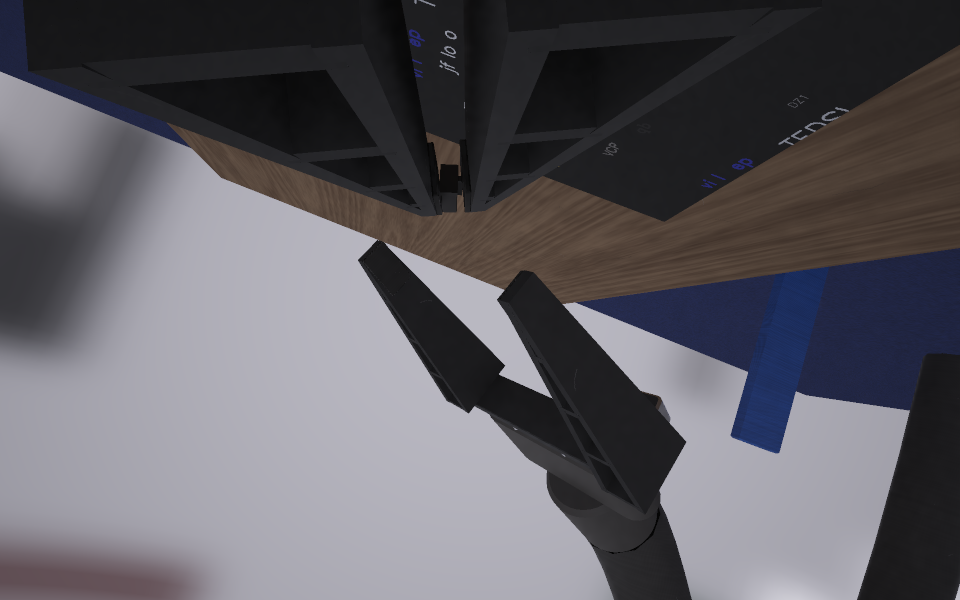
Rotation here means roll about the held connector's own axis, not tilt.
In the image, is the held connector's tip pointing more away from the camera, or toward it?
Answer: away
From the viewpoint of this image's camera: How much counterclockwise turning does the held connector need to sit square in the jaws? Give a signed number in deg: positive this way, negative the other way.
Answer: 7
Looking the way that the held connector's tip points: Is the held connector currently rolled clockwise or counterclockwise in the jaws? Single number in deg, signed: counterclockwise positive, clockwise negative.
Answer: -7
